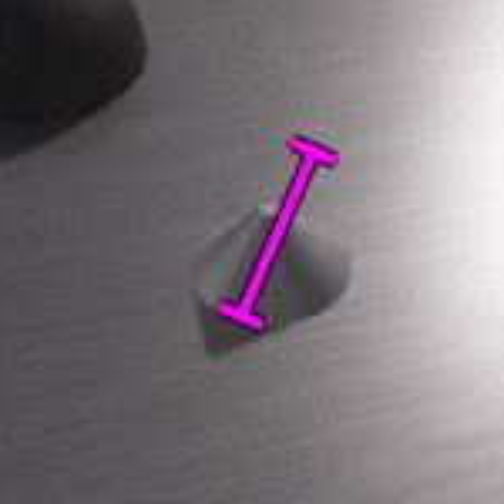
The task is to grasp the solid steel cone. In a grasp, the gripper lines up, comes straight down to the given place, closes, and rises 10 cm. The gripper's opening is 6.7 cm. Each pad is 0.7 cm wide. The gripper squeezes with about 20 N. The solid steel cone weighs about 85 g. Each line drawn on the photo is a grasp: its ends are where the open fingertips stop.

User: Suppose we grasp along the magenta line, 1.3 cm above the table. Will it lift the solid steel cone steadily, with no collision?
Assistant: No.
